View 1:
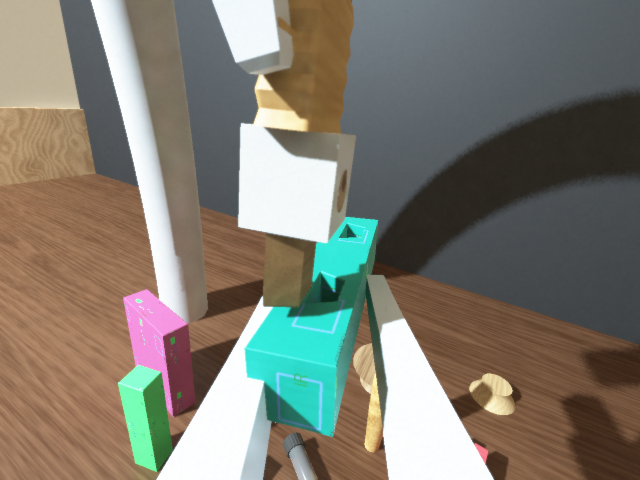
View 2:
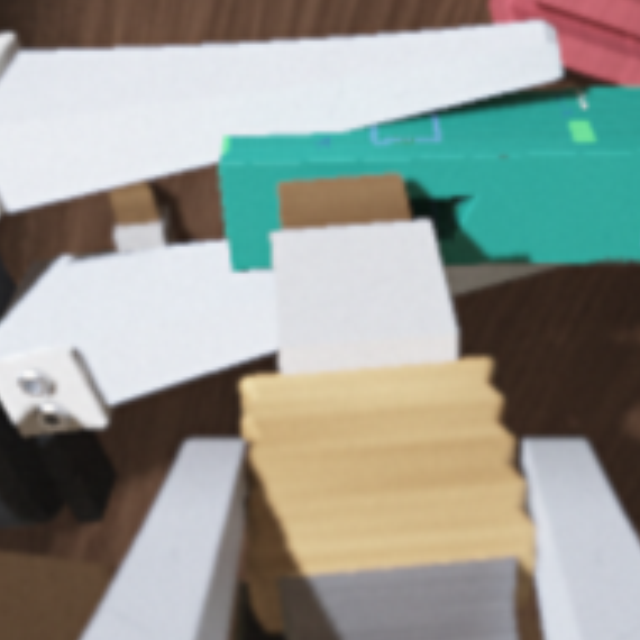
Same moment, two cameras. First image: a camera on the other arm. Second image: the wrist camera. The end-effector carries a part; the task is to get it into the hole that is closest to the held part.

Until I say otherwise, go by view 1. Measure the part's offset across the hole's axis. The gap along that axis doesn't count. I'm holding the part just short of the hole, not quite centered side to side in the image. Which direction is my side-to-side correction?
Rightward.
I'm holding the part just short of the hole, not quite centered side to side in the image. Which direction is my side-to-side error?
Leftward.
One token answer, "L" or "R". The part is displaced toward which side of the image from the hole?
L
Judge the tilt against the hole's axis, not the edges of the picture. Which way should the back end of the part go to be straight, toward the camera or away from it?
Toward the camera, by 3°.
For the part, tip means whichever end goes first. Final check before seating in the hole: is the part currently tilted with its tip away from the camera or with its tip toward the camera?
It is tilted with its tip 3° toward the camera.
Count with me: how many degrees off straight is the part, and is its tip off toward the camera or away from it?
3 degrees, toward the camera.
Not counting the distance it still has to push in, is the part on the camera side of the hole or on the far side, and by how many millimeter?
On the camera side, 8.6 mm.
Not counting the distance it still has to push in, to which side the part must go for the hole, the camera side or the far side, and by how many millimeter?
To the far side, 8.6 mm.
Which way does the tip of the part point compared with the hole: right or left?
Left
